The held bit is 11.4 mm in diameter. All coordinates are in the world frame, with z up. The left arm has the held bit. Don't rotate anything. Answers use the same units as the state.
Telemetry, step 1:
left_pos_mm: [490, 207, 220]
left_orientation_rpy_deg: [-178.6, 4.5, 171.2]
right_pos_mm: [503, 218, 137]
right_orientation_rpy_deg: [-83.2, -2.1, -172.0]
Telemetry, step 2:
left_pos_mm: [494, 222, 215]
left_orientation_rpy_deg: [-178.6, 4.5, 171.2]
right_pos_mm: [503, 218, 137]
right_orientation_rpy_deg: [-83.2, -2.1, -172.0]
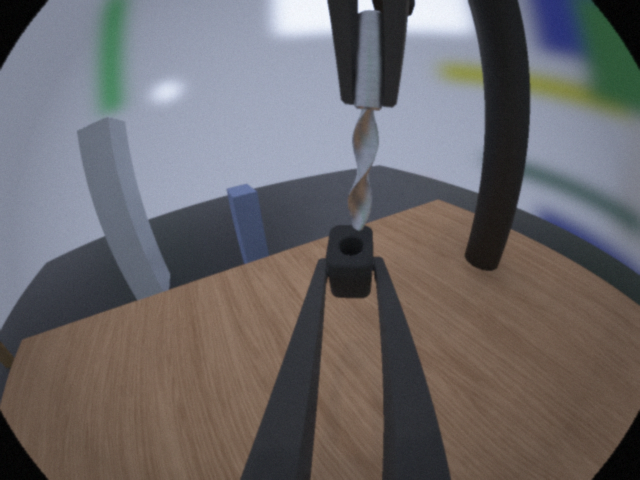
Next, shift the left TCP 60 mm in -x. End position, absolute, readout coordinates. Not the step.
[434, 222, 215]
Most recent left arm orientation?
[-178.6, 4.5, 171.2]
